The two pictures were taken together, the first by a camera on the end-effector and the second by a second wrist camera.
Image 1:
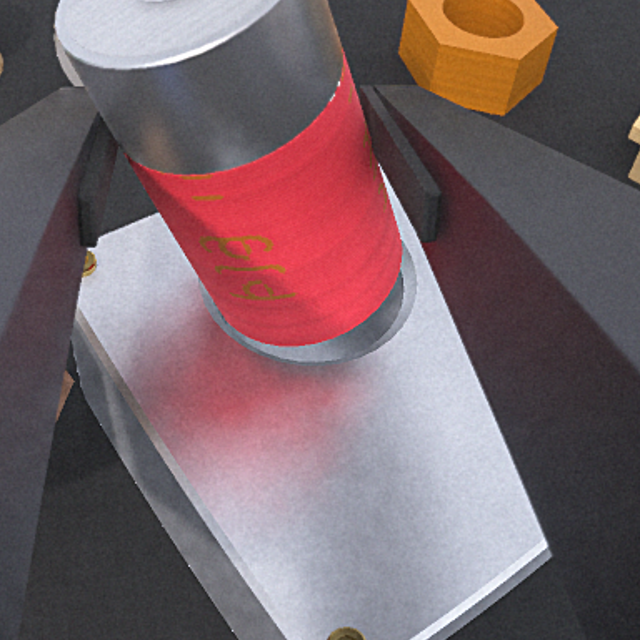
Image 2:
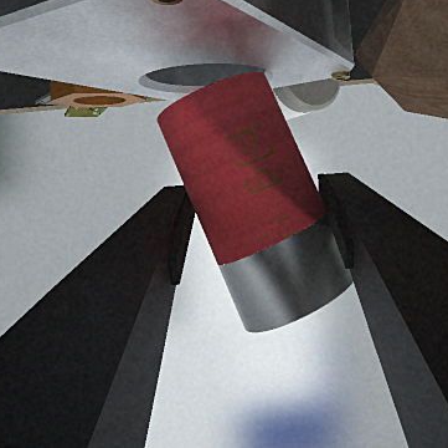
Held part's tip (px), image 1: (305, 262)
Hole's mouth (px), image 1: (308, 272)
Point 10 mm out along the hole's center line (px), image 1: (314, 236)
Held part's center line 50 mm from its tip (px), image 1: (205, 40)
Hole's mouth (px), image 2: (207, 80)
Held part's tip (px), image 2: (211, 97)
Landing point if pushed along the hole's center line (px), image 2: (210, 78)
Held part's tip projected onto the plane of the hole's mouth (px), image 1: (302, 282)
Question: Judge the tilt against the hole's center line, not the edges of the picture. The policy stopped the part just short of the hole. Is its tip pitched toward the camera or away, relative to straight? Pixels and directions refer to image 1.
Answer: Its tip is pitched away from the camera.
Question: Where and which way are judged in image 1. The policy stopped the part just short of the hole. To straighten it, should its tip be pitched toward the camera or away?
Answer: Its tip should be pitched toward the camera.
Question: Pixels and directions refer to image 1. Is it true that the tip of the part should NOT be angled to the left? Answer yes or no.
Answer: no
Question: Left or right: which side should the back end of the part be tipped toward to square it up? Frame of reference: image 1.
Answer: Right
